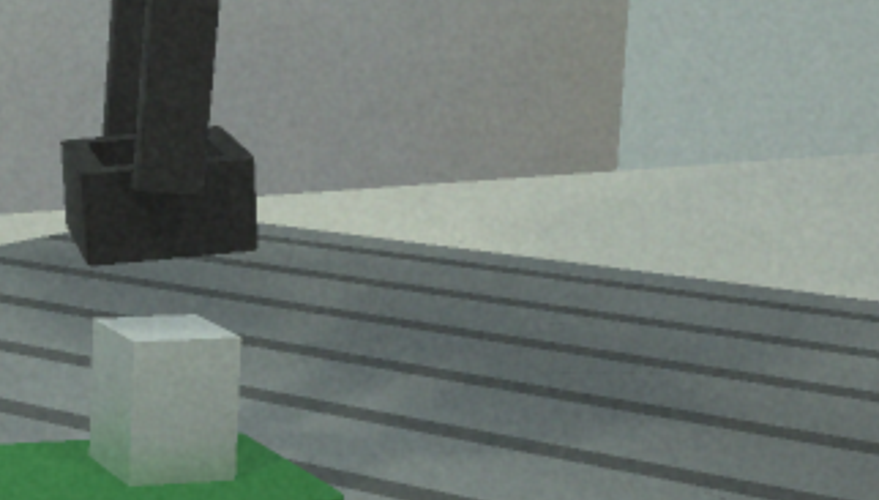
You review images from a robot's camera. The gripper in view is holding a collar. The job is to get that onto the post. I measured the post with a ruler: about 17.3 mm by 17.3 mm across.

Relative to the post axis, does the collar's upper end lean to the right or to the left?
left
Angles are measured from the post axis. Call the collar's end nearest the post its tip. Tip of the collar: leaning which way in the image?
Right
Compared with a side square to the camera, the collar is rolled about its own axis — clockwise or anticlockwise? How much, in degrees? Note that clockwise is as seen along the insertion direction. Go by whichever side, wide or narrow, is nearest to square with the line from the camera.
anticlockwise, 9°
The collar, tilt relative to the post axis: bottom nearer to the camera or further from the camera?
further
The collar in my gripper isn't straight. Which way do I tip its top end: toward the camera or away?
Away from the camera.
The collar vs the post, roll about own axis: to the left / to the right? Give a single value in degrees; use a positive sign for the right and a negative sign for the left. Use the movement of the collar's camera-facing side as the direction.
-12
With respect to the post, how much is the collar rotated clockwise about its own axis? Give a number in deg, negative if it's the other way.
12
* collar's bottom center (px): (158, 238)
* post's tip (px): (165, 327)
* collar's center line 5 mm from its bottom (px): (157, 207)
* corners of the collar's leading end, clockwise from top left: (65, 226), (224, 211), (260, 251), (87, 267)
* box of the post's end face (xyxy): [93, 314, 241, 341]
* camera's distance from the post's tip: 31.4 cm
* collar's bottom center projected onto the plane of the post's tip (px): (155, 323)
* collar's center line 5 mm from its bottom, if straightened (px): (159, 206)
